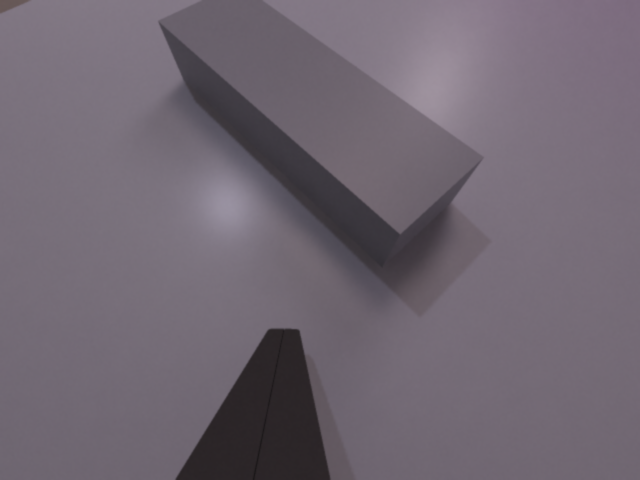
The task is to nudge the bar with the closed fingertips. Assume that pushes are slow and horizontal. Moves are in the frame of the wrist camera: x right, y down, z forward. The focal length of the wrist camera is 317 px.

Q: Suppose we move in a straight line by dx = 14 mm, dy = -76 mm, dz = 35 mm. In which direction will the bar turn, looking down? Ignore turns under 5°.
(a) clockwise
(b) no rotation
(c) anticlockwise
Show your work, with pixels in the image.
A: The push goes from (284, 336) to (328, 126).
In the image, it goes mostly up.
The center of mass is at (302, 110). Projected to the push's height, it's at (303, 122).
The push's line passes right of the center of mass.
Pushing up, right of the center of mass, turns it counterclockwise.
Answer: c
